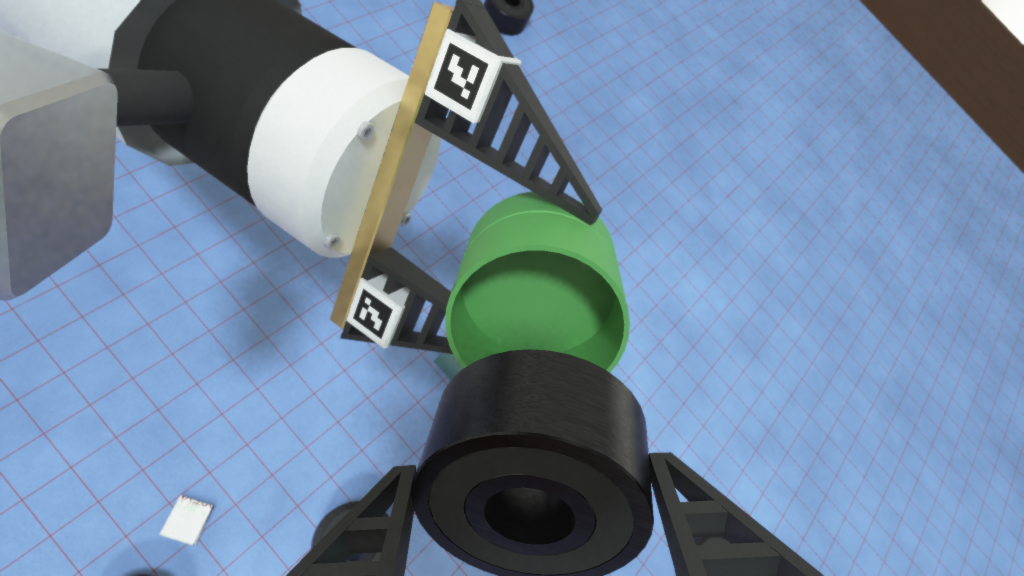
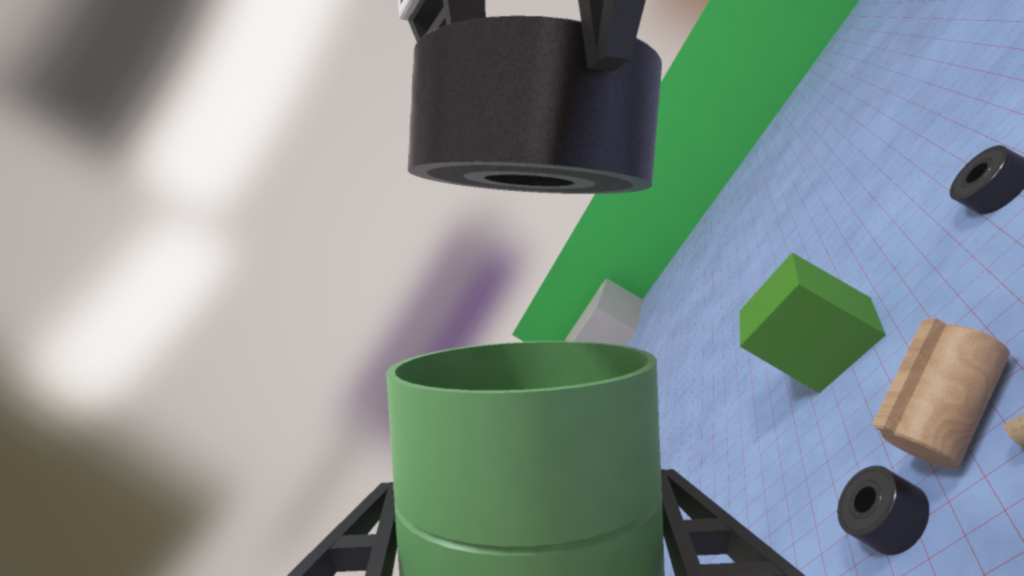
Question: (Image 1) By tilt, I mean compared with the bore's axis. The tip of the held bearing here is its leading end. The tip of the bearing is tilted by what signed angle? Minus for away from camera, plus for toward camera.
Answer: +6°

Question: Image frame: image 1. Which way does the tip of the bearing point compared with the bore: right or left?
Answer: Right

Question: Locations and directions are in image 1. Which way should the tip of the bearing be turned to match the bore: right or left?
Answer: Left

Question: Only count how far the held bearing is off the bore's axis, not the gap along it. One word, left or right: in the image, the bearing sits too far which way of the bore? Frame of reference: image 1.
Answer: right

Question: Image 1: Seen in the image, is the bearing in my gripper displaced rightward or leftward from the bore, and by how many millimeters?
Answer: Rightward, 2 mm

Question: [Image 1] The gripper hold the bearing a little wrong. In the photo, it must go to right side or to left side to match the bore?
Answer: Left side

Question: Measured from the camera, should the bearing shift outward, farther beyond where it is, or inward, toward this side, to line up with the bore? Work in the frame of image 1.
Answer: Inward

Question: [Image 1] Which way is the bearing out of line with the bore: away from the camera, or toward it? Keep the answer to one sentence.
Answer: It is out of line away from the camera.
